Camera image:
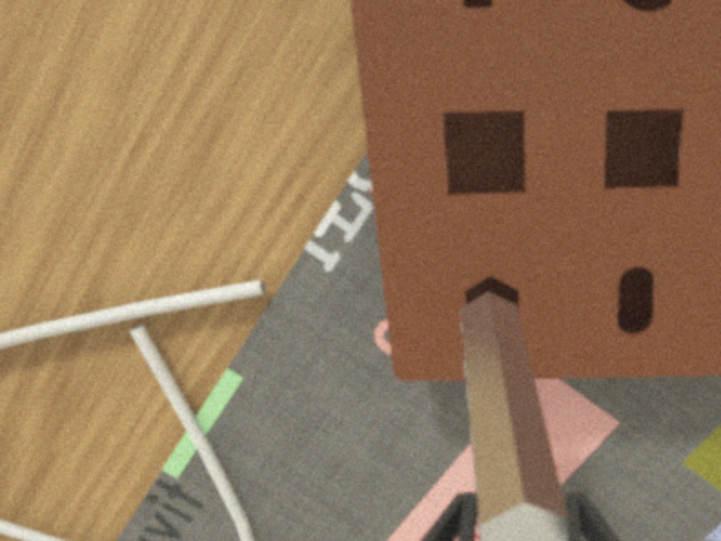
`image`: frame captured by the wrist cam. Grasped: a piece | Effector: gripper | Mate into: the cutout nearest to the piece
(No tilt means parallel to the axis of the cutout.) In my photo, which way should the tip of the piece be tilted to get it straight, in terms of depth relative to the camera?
Away from the camera
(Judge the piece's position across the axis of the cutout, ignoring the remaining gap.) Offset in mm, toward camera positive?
2.7 mm
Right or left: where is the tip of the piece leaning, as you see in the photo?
left
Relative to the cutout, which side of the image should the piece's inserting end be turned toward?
Right
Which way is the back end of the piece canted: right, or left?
It's canted right.
